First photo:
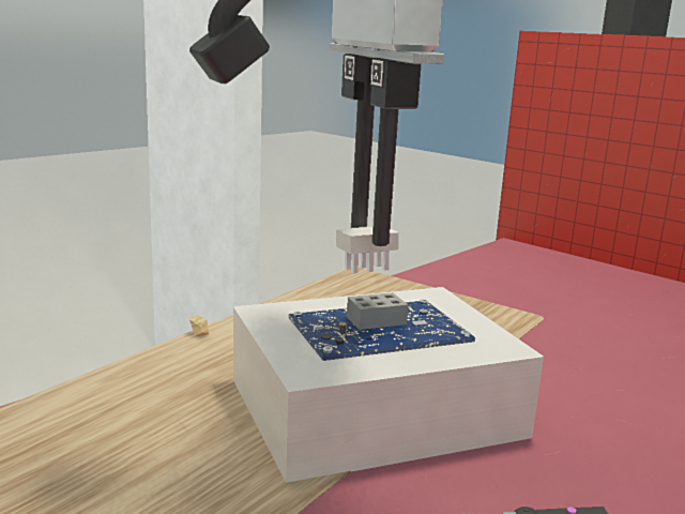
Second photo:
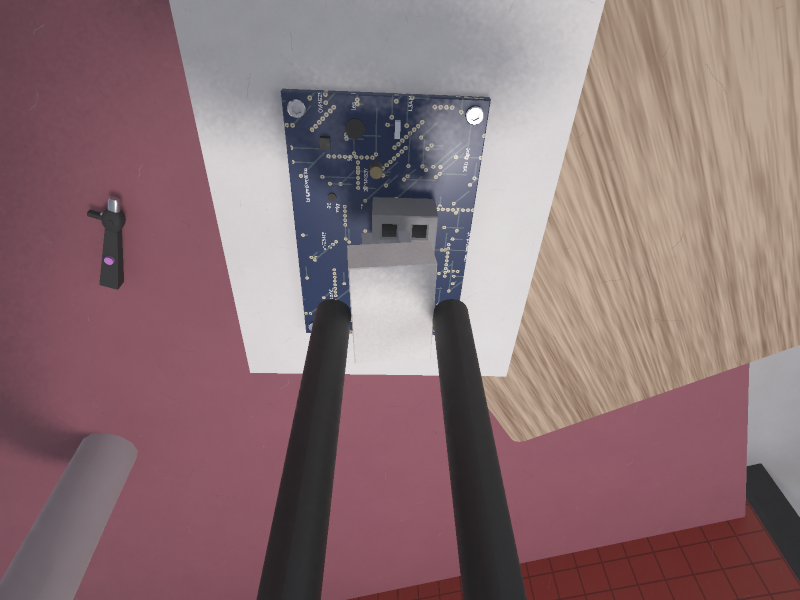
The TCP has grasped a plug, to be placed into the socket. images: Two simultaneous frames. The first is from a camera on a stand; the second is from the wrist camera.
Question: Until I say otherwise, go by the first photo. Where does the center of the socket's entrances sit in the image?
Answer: (377, 300)

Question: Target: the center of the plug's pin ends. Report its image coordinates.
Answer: (366, 269)

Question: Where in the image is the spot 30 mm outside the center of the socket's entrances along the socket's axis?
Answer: (380, 261)

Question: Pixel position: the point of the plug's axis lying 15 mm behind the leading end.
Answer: (367, 248)

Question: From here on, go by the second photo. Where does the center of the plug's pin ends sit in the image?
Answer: (385, 266)

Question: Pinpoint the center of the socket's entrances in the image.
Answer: (402, 257)

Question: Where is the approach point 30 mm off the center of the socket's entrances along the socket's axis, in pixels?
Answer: (405, 301)

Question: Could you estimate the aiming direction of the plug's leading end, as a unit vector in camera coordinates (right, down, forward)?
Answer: [-0.11, -0.61, 0.79]

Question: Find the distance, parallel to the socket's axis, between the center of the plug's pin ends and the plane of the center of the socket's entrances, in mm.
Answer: 28 mm

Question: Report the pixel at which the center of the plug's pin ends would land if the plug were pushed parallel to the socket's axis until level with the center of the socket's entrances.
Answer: (385, 227)

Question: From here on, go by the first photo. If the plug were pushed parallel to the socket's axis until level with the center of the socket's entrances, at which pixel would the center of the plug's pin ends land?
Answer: (364, 305)

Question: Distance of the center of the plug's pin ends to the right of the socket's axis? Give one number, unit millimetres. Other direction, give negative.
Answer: -9

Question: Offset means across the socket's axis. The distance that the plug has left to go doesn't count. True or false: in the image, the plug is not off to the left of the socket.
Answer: False

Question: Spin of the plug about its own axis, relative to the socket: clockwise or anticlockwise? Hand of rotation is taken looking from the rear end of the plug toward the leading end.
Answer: anticlockwise

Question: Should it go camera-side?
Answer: No.

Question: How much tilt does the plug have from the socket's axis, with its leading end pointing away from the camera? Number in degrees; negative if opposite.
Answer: -4.4

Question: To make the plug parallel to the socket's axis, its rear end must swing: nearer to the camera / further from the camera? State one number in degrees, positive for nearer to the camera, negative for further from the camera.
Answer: 4.4

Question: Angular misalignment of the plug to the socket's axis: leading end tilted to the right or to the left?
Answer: right
